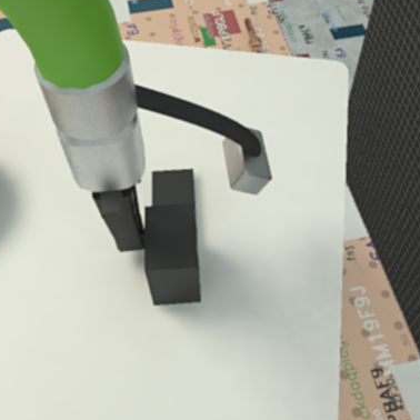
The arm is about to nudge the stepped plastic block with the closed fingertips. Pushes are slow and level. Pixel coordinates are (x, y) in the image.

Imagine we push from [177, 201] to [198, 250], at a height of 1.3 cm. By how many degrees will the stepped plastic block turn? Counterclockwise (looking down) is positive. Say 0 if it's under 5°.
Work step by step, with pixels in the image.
In the image, it goes mostly down.
The center of mass is at [173, 246]. Projected to the push's height, it's at [174, 254].
The push's line passes right of the center of mass.
Pushing down, right of the center of mass, turns it clockwise.
Answer: -14
